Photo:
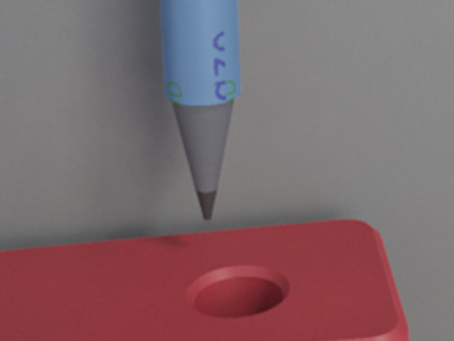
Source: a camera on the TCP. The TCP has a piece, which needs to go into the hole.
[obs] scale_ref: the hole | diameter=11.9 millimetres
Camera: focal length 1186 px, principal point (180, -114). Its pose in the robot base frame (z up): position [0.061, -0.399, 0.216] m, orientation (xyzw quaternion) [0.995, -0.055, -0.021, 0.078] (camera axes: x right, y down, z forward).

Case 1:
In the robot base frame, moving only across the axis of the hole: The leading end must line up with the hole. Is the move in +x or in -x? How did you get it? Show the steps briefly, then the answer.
Move right ≈ 3.0 mm, along [1.00, 0.00, -0.05]
Move away from the camera ≈ -10.2 mm, along [-0.05, 0.00, -1.00]
x: 3.0 × 1.0 + -10.2 × -0.05 = 3.5 mm
Answer: +x
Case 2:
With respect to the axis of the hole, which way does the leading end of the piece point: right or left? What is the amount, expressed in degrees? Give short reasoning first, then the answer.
Leading end at (207, 218)
20 mm back along its center line: (202, 81)
If it were straight, that would be at (191, 83)
The difference has a component of 10.5 px right
At about 7.22 px/mm, that's 10.5 / 7.22 = 1.5 mm
Its rear end leans asin(1.5 / 20) = 4° that way, so its leading end points left
Answer: Left, 4°
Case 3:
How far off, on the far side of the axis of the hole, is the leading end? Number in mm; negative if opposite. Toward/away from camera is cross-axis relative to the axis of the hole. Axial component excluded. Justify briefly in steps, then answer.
Leading end at (207, 218), hole at (237, 290)
Gap along the axis ≈ 5.9 mm
Pushed straight in, it lands at (212, 258)
Its miss has a component of 35.4 px away from the camera
Scale that way ≈ 3.47 px/mm
Offset = 35.4 / 3.47 = 10.2 mm
Answer: 10.2
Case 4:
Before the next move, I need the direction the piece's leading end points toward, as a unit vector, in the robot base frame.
[-0.07, -1.00, 0.01]
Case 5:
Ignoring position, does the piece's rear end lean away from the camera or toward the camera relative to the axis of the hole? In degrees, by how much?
0°
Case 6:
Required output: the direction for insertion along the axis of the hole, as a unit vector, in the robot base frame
[0.00, -1.00, 0.00]
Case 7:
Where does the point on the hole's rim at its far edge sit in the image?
(235, 269)
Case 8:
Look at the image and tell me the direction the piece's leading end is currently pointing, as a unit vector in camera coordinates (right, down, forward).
[0.04, 0.99, 0.14]
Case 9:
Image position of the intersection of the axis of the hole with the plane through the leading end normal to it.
(233, 249)
